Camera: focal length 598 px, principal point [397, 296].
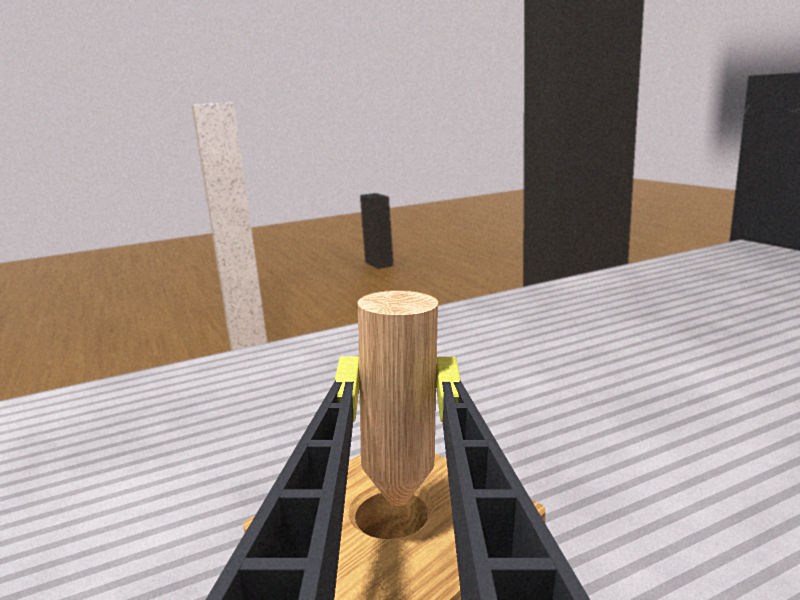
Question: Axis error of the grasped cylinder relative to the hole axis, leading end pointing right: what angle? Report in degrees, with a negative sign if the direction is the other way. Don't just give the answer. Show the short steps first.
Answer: Leading end at [397, 499]
50 mm back along its center line: [397, 346]
If it were straight, that would be at [386, 348]
The difference has a component of 11.3 px right
At about 3.58 px/mm, that's 11.3 / 3.58 = 3.2 mm
Its back end leans asin(3.2 / 50) = 4° that way, so its leading end points left
So: -4
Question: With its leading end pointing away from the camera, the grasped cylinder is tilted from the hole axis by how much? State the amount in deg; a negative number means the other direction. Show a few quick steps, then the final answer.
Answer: Leading end at [397, 499]
50 mm back along its center line: [397, 346]
If it were straight, that would be at [386, 348]
The difference has a component of 1.5 px away from the camera
At about 1.4 px/mm, that's 1.5 / 1.4 = 1.1 mm
Its back end leans asin(1.1 / 50) = 1° that way, so its leading end points towards the camera
So: -1
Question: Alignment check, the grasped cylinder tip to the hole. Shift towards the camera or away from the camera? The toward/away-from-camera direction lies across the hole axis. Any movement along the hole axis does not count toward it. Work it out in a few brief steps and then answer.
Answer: Leading end at [397, 499], hole at [391, 508]
Gap along the axis ≈ 9.6 mm
Pushed straight in, it lands at [399, 525]
Its miss has a component of 17.6 px towards the camera
Scale that way ≈ 2.09 px/mm
Offset = 17.6 / 2.09 = 8.4 mm
So: Away
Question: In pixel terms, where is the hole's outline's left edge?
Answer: [354, 512]
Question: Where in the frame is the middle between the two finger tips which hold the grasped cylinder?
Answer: [397, 368]
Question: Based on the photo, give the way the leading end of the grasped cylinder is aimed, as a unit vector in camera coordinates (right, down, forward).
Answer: [0.00, 0.96, 0.29]
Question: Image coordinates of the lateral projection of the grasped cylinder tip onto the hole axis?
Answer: [389, 483]
